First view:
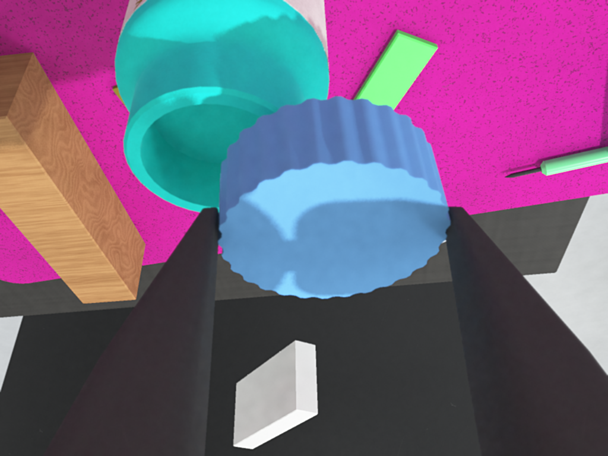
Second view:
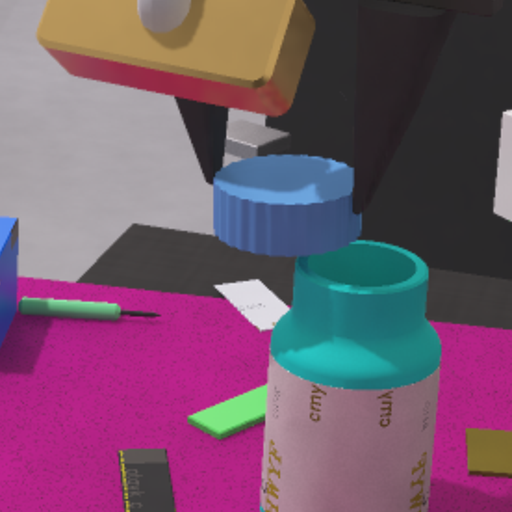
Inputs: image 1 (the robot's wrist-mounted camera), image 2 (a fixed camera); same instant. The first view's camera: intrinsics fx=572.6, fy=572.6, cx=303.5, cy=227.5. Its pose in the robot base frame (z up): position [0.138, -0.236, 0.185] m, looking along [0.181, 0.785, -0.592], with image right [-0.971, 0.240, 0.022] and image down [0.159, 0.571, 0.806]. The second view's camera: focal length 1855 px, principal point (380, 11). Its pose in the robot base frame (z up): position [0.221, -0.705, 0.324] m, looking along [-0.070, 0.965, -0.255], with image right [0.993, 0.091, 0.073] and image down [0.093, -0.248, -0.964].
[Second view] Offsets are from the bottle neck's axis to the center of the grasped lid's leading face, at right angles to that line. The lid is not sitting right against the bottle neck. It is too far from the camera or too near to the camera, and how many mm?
Too far from the camera, by 6.8 mm.
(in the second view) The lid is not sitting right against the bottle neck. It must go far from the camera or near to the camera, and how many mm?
Near to the camera, by 6.8 mm.
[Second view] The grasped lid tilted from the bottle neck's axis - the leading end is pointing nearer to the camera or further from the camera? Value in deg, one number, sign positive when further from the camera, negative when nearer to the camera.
0
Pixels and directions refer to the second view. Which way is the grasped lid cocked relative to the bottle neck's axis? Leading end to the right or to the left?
Right
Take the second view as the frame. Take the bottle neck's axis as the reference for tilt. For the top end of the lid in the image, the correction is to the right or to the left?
right
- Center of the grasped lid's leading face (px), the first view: (327, 179)
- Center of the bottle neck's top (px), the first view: (217, 161)
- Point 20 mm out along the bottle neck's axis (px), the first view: (210, 228)
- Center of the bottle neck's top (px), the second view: (362, 264)
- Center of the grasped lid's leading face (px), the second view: (287, 228)
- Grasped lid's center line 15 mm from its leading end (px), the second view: (288, 185)
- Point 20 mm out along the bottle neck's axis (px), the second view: (366, 206)
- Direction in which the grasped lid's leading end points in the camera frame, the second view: [-0.03, 0.97, 0.25]
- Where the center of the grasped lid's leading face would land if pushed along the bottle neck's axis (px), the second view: (286, 251)
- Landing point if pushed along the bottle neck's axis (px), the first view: (325, 154)
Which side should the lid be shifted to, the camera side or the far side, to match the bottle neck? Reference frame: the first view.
The far side, 3.4 mm.
